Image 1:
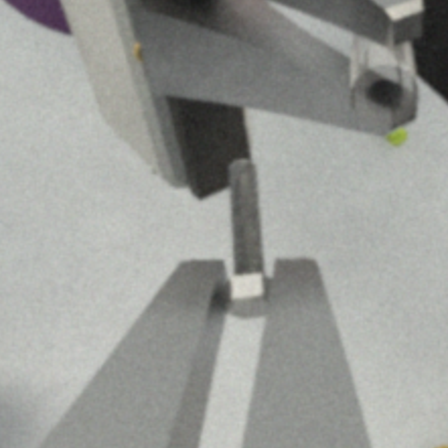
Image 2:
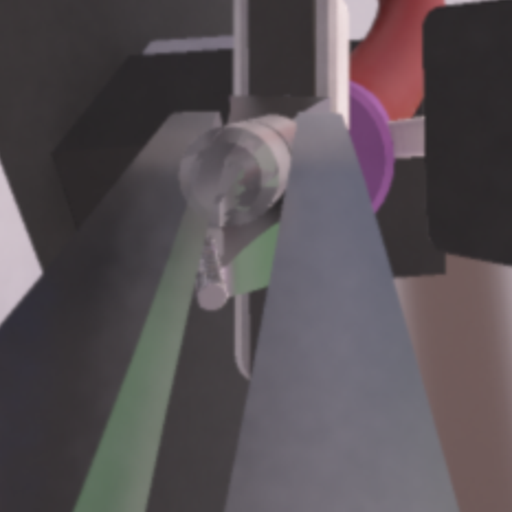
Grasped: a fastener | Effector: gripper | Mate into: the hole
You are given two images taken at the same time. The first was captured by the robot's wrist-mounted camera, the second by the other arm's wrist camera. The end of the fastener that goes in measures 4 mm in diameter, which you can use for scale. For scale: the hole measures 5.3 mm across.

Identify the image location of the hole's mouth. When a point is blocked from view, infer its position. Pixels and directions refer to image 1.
x=384, y=97
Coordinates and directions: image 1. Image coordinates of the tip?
x=242, y=167
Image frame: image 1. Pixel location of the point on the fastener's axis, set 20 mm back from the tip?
x=251, y=297
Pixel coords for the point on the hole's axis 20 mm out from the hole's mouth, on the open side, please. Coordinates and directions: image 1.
x=390, y=185
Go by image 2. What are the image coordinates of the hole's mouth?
x=273, y=151
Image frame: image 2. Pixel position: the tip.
x=212, y=297
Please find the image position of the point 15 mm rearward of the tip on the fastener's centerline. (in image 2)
x=204, y=254
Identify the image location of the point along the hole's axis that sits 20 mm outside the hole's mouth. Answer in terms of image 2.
x=295, y=138
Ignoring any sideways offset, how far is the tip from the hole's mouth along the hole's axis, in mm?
3.2 mm
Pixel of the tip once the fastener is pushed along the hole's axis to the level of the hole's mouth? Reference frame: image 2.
x=205, y=305
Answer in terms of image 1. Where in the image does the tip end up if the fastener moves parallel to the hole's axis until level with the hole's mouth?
x=246, y=155
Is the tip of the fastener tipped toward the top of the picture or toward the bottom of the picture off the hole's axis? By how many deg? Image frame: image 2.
down, 8°
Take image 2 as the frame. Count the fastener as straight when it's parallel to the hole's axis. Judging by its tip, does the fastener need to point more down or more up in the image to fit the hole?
up
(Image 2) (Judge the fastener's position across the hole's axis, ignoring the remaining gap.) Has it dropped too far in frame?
Yes
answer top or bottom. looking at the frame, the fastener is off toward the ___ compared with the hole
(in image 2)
bottom
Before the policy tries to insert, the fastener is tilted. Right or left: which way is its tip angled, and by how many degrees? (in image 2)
Right, 20 degrees
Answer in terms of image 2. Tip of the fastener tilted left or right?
Right
